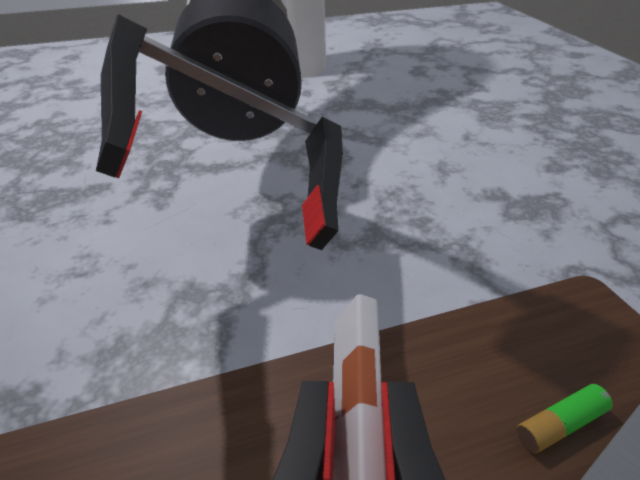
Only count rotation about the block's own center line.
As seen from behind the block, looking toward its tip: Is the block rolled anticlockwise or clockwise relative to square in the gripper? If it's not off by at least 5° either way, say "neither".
Clockwise
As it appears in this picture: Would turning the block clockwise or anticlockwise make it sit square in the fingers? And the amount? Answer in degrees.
Anticlockwise, 28°
